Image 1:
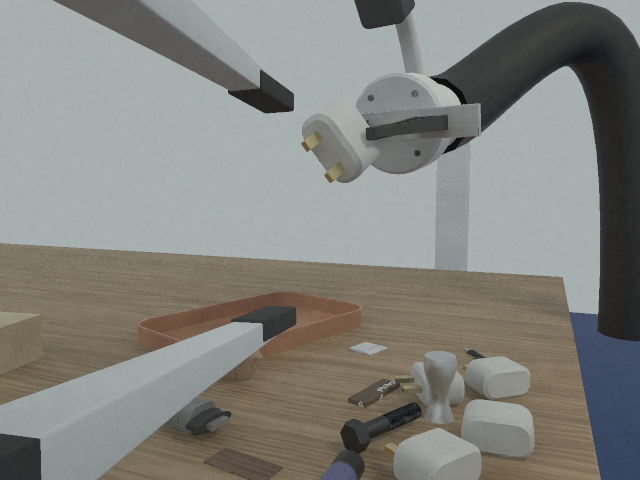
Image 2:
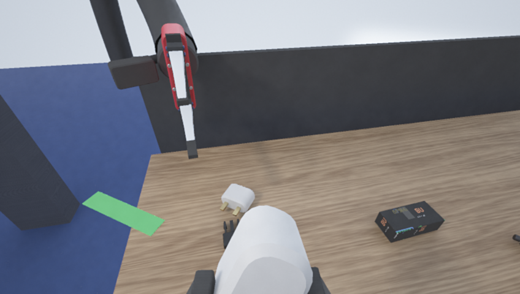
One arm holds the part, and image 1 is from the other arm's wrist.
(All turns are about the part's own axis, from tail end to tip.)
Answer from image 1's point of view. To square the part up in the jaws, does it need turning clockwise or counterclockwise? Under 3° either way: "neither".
Clockwise
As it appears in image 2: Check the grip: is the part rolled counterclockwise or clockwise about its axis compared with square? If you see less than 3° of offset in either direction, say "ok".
Clockwise
